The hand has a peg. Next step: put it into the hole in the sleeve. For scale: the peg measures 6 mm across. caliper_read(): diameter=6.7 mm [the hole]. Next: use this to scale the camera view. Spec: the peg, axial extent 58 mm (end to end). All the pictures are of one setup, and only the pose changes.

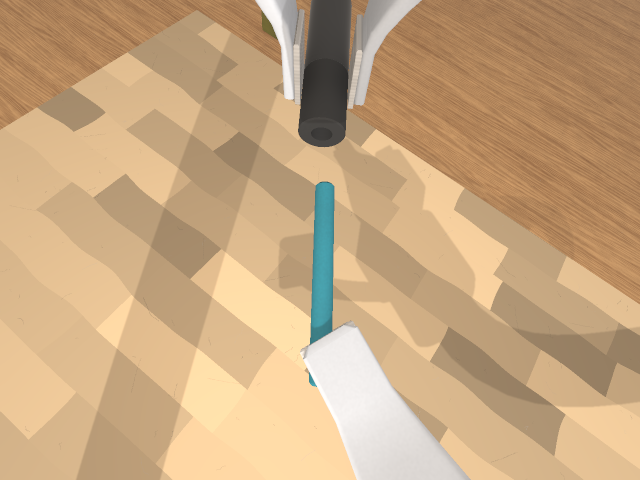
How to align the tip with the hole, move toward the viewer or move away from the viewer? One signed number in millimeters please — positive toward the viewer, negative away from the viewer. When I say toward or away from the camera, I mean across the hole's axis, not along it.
5.7
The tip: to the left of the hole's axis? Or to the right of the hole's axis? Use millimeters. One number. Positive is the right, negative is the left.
2.2
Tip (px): (325, 184)

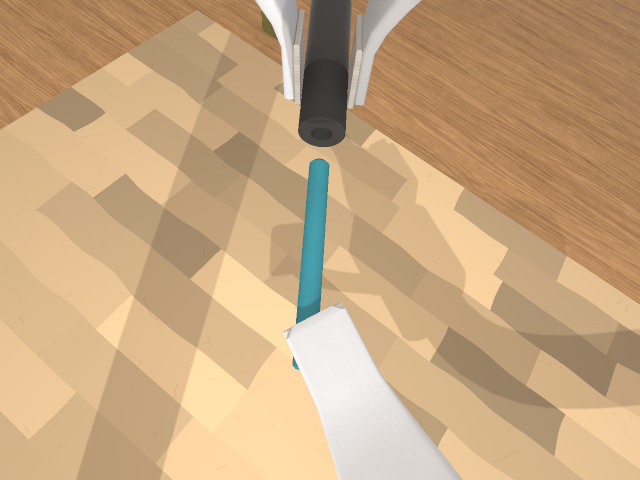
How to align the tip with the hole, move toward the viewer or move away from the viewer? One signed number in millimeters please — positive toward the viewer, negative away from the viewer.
0.0
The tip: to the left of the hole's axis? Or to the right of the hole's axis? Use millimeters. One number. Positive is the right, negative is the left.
0.0
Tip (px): (319, 162)

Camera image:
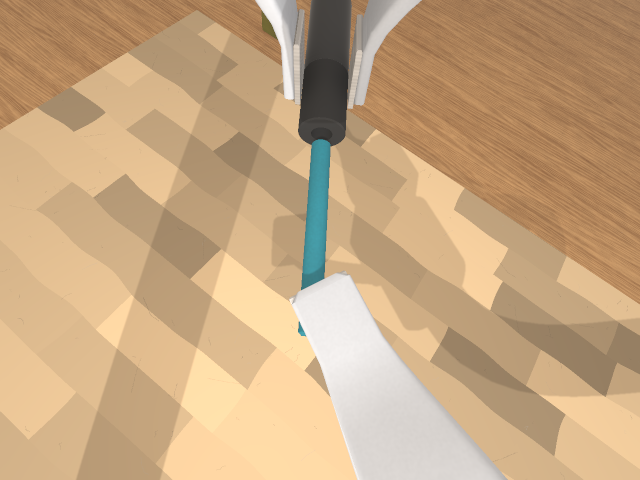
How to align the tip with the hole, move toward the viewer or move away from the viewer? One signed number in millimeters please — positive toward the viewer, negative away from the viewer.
1.8
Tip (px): (321, 143)

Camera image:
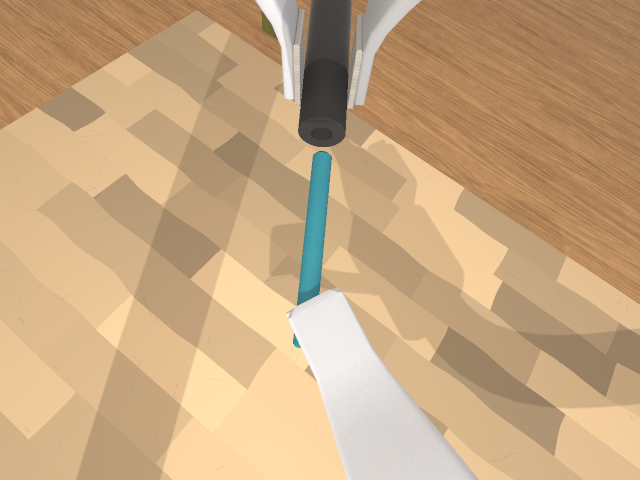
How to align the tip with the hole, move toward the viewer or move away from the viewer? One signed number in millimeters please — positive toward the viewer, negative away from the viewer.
3.0
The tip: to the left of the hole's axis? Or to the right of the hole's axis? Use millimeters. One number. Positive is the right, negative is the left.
0.7
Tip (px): (322, 154)

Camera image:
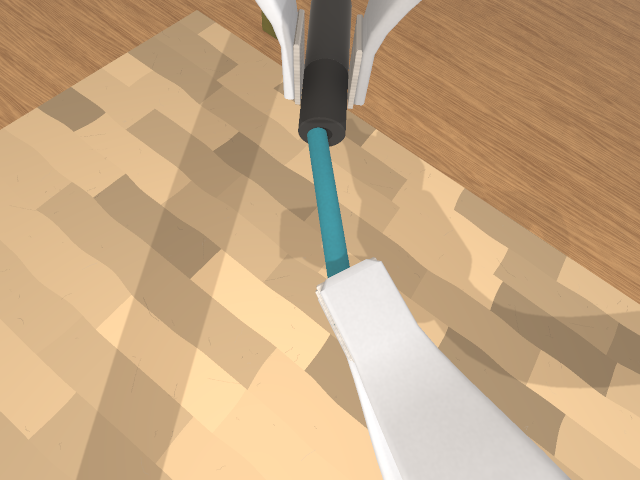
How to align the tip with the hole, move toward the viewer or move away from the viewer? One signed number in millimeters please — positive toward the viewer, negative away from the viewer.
-1.5
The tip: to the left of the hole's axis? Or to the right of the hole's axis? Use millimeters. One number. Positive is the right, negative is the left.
-1.6
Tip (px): (316, 132)

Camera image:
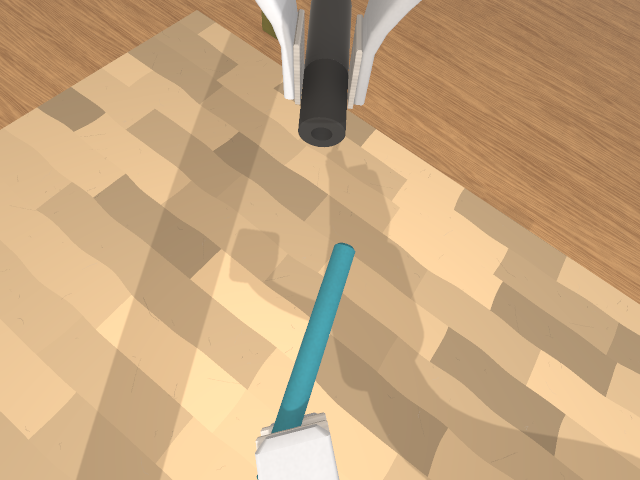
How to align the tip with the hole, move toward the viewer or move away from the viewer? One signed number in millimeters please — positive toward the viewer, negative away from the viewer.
-0.2
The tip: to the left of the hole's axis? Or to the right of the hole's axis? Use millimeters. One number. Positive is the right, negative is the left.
8.9
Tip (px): (345, 246)
